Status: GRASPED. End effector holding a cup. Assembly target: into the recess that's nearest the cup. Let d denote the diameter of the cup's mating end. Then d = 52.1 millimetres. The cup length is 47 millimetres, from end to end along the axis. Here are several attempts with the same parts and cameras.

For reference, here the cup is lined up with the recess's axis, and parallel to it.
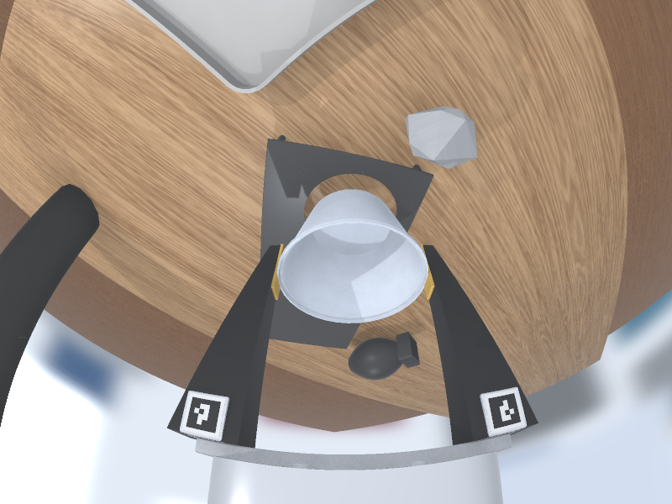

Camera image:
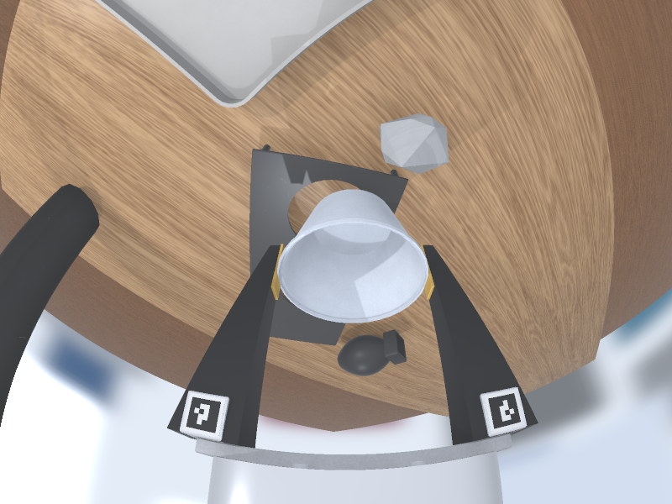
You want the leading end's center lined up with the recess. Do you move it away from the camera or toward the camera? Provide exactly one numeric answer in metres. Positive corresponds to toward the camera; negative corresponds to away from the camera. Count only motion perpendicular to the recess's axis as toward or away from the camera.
-0.009
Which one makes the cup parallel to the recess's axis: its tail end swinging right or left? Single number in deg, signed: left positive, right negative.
-0.9
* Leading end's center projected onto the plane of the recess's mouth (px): (351, 207)
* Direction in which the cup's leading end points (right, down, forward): [0.03, -0.70, 0.71]

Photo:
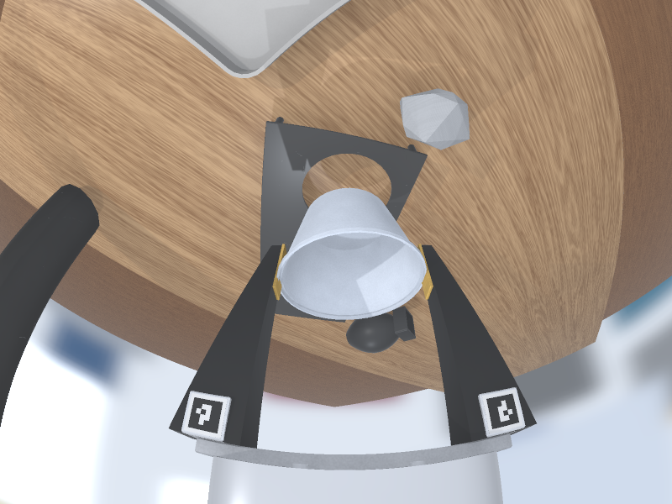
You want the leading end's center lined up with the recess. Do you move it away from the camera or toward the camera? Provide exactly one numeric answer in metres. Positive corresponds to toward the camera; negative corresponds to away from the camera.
0.004
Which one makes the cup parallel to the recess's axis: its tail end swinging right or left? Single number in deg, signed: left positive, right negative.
2.8
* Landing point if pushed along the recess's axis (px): (346, 197)
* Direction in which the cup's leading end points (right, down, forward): [-0.04, -0.77, 0.64]

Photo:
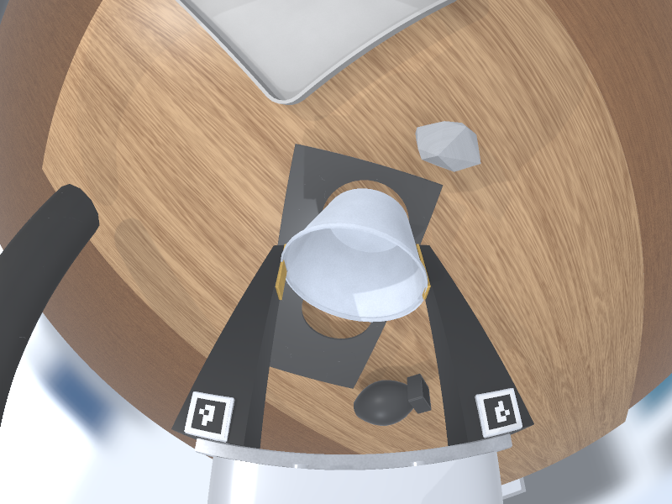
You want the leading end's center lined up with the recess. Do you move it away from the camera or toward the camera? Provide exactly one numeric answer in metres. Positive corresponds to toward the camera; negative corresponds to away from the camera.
-0.007
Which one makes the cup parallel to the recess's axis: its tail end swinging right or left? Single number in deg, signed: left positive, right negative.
-5.9
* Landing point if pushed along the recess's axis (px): (367, 214)
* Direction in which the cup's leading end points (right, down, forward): [0.23, -0.73, 0.64]

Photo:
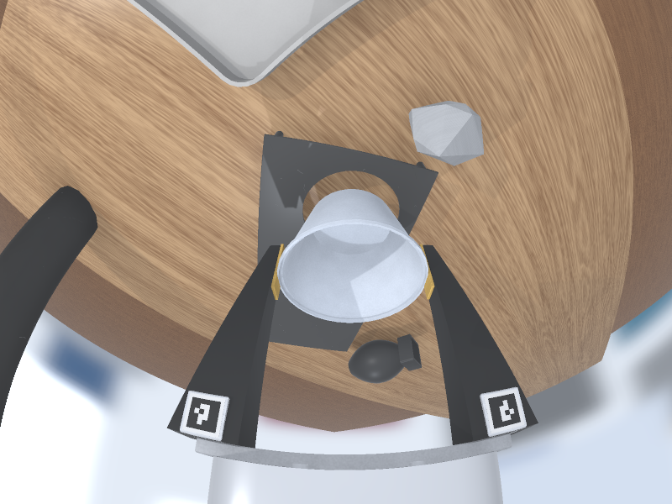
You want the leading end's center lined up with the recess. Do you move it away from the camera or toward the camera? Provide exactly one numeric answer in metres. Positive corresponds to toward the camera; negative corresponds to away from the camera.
0.005
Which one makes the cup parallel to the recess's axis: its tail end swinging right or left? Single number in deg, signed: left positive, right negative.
-0.3
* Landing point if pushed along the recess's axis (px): (351, 220)
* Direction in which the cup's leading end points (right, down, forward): [0.02, -0.71, 0.70]

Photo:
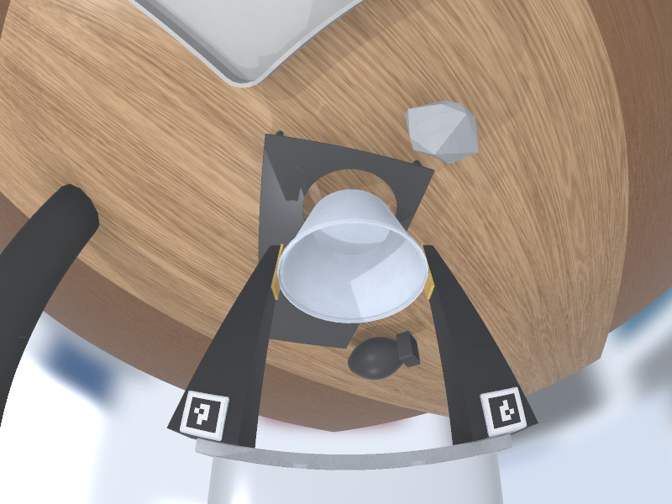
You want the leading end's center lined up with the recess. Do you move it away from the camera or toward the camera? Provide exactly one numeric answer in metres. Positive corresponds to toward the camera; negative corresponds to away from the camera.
0.004
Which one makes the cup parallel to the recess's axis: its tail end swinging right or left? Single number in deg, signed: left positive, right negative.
-0.3
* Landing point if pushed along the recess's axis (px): (350, 216)
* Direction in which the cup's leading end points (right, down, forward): [0.01, -0.70, 0.71]

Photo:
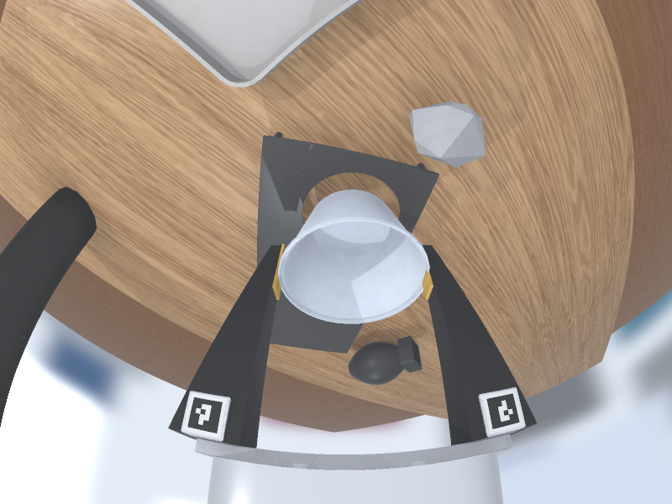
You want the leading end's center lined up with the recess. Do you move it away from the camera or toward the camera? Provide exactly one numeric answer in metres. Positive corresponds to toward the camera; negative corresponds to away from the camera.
0.005
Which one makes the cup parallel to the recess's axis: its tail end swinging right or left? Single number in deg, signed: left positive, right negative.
0.8
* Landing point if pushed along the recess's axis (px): (351, 223)
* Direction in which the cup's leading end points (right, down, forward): [0.00, -0.69, 0.72]
